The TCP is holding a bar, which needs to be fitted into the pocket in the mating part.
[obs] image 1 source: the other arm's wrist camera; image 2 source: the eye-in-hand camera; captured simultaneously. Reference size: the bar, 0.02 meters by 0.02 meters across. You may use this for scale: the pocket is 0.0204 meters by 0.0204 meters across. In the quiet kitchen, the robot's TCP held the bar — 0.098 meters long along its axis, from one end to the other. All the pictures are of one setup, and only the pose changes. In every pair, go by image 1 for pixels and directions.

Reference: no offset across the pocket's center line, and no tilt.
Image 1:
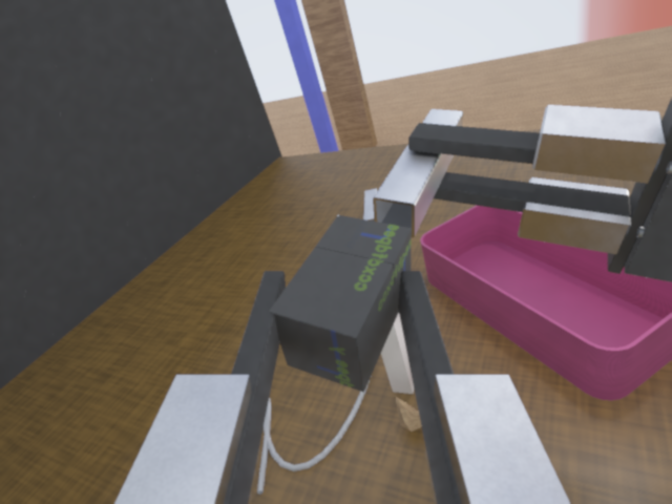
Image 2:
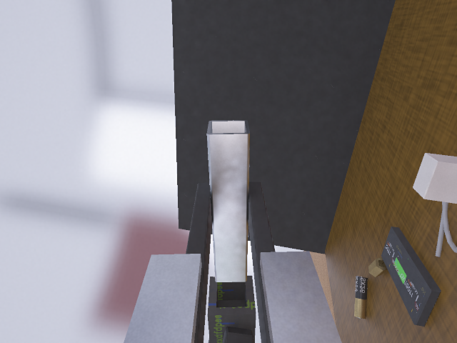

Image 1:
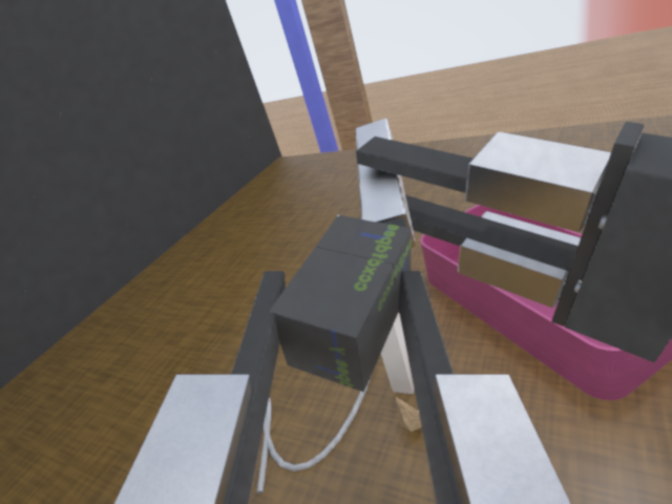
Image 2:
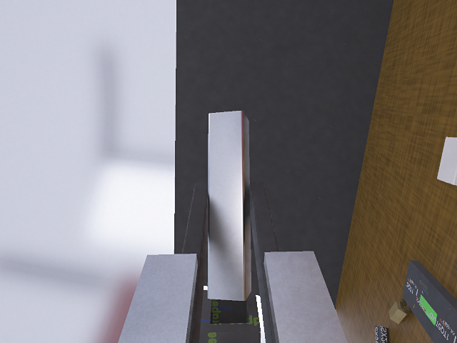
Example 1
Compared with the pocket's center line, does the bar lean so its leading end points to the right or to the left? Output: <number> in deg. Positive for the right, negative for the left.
22.1
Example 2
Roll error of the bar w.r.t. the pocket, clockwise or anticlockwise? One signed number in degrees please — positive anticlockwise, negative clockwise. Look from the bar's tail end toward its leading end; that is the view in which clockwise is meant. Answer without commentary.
-13.6
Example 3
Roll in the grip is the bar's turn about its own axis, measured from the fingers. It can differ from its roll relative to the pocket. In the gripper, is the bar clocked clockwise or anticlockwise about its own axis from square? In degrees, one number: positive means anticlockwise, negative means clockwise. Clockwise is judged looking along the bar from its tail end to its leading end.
-13.3
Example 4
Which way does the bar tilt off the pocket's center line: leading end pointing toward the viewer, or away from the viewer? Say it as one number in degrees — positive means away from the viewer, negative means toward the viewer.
-11.0

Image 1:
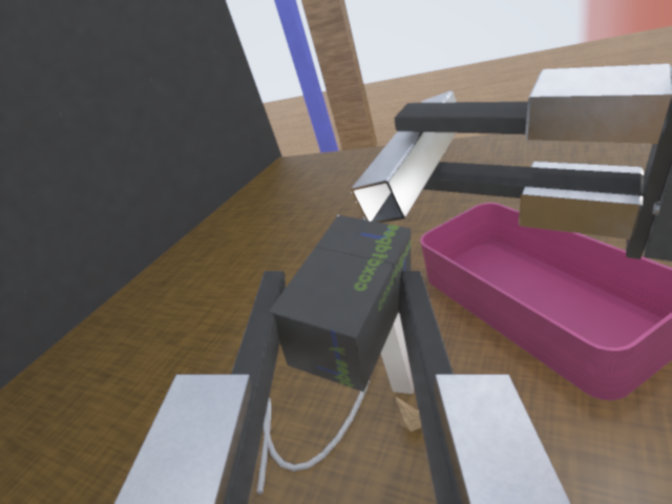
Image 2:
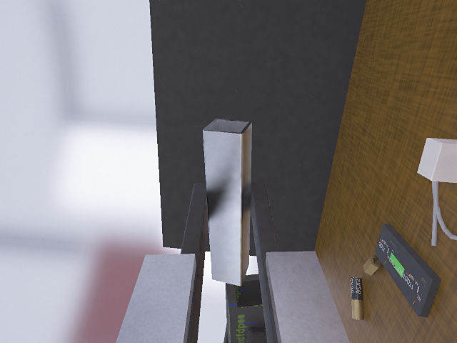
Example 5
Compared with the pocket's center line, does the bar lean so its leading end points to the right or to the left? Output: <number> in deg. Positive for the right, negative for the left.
-1.9
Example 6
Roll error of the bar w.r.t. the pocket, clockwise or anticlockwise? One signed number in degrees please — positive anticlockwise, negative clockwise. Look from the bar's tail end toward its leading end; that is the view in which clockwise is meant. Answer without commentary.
-23.5
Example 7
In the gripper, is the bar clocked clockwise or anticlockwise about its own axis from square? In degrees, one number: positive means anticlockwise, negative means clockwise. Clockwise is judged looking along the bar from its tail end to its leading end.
-17.6
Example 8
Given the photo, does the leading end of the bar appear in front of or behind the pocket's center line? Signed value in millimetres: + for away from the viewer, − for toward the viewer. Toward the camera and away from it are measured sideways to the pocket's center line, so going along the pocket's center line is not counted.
-9
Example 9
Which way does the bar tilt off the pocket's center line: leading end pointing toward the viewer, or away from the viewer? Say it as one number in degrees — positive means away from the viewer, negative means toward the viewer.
0.8
